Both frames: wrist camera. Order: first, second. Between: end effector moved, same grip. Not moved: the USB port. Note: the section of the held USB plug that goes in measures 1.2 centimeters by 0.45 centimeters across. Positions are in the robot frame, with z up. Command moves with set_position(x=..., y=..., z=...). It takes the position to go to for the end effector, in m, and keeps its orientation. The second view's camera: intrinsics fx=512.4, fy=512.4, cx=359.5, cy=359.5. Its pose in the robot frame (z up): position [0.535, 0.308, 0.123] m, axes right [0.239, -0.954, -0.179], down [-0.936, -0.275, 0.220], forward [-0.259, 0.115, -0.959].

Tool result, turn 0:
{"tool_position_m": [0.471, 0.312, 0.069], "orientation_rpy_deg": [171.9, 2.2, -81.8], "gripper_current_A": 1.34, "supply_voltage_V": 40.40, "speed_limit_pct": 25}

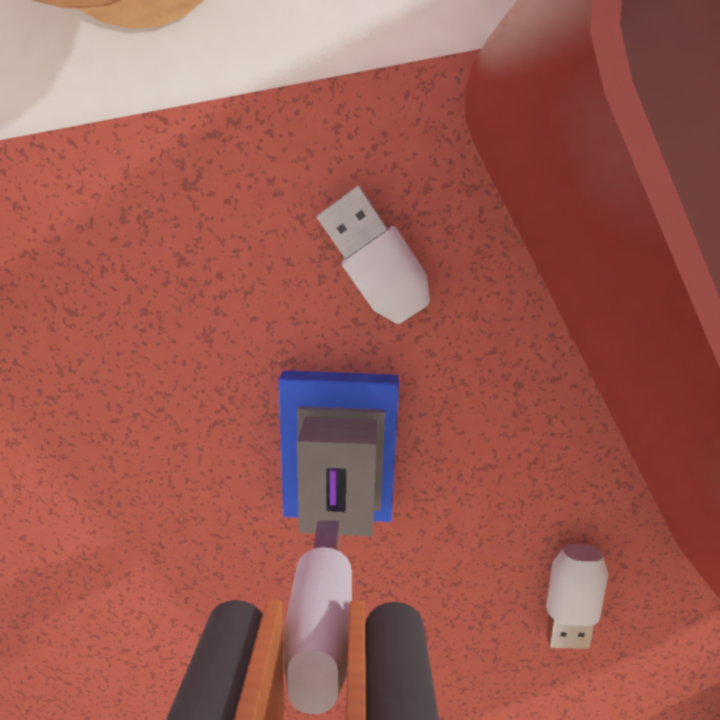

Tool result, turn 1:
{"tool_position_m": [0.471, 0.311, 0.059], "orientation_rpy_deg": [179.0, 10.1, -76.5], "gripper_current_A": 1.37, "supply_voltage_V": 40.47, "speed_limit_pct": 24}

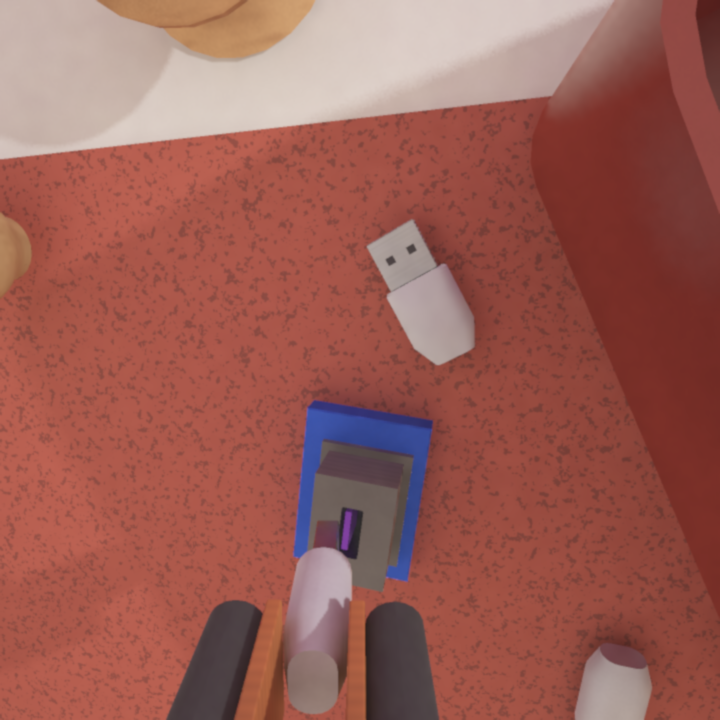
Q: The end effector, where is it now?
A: [0.471, 0.311, 0.059]

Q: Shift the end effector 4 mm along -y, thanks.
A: set_position(x=0.471, y=0.307, z=0.059)

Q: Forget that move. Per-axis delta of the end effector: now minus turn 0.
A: [0.000, -0.001, -0.010]

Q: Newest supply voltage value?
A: 40.47 V
